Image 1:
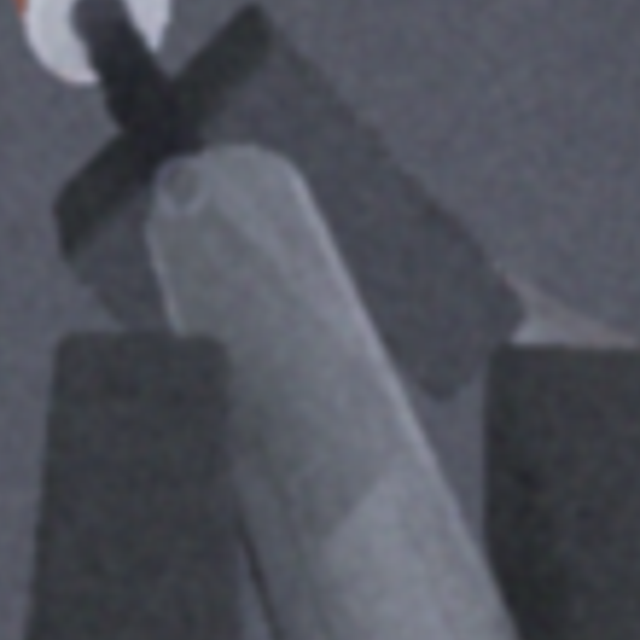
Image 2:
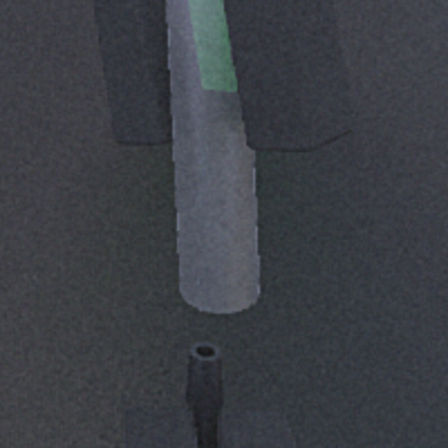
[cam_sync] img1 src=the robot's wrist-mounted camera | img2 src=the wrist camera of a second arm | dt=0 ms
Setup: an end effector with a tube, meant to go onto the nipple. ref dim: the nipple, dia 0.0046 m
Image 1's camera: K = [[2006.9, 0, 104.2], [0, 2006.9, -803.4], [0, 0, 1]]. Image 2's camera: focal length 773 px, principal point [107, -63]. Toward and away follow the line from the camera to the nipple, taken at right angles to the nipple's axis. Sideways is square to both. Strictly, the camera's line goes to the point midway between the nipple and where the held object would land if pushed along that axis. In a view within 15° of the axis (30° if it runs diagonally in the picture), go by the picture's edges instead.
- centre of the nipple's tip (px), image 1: [182, 186]
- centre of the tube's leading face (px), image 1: [229, 224]
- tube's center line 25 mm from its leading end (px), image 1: [351, 534]
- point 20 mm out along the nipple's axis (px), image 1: [275, 377]
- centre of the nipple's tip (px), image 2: [205, 351]
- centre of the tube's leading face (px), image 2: [219, 292]
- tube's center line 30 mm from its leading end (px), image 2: [209, 46]
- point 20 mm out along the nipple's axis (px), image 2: [208, 191]
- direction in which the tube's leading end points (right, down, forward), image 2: [0.06, 0.99, 0.10]
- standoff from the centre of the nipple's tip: 7 mm
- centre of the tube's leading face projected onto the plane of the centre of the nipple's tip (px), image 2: [218, 350]
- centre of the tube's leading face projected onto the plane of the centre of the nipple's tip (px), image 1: [198, 163]
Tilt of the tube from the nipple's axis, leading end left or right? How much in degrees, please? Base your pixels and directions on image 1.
right, 3.4°
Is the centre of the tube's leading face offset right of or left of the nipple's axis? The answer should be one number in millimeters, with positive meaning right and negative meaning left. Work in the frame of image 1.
1
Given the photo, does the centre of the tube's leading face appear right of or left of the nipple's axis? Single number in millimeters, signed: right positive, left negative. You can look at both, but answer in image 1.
1
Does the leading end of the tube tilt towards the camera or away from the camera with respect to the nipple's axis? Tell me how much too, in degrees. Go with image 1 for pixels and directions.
towards, 1.4°
